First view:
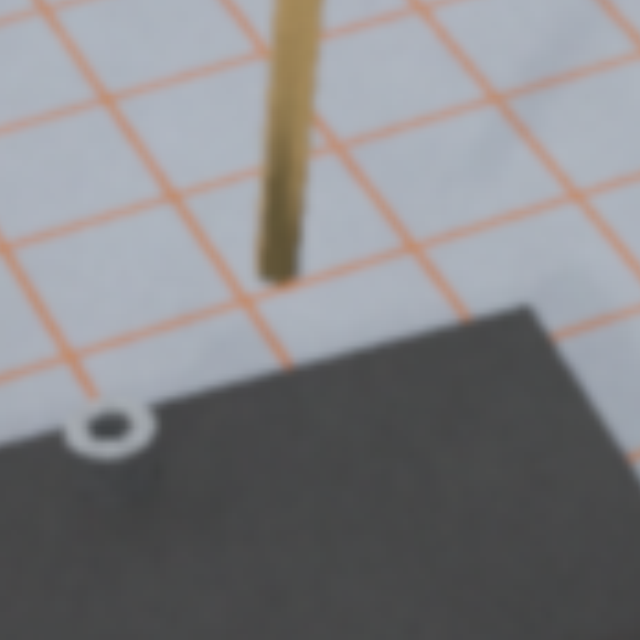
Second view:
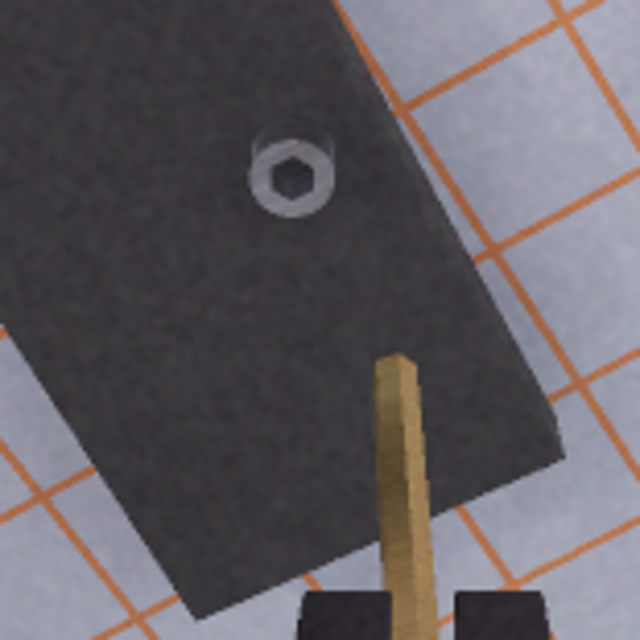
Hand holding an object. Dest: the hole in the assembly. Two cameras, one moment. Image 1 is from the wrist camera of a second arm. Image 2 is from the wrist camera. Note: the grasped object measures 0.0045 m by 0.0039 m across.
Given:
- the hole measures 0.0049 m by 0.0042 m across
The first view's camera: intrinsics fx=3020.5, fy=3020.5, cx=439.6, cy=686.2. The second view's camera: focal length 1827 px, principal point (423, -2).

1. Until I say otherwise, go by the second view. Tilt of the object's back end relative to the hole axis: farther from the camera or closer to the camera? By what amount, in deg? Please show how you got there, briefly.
Tip at (393, 370)
30 mm back along its center line: (409, 599)
If it were straight, that would be at (408, 565)
The difference has a component of 36.1 px farther from the camera
At about 10.42 px/mm, that's 36.1 / 10.42 = 3.5 mm
Its back end leans asin(3.5 / 30) = 7° that way, so its tip points closer to the camera
=> 7° farther
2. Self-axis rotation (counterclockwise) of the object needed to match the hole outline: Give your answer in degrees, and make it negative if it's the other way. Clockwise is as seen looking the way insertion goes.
7
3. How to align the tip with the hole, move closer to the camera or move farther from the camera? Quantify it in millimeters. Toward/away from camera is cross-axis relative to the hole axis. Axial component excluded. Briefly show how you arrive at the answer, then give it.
The second view: tip at (393, 370), hole at (292, 178)
The first view: tip at (275, 273), hole at (109, 426)
Let g be the gap along the axis, d the offset away from the second view's camera, and s the offset to the right in the second view
s ≈ 9.4 mm
In the second view it looks 18.0 mm out along the axis: 0.42 g + 0.91 d - 0.06 s = 18.0
In the first view it looks 12.2 mm out along the axis: 0.74 g - 0.15 d + 0.65 s = 12.2
Solving: g = 11.3 mm, d = 15.2 mm
=> 15.2 mm closer
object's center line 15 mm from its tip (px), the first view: (286, 143)
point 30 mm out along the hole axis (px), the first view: (77, 168)
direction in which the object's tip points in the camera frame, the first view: [-0.10, 0.67, 0.73]
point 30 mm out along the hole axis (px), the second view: (286, 330)
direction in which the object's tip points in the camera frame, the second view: [-0.06, -0.43, 0.90]
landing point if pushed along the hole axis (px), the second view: (389, 312)
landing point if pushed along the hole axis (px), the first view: (281, 366)
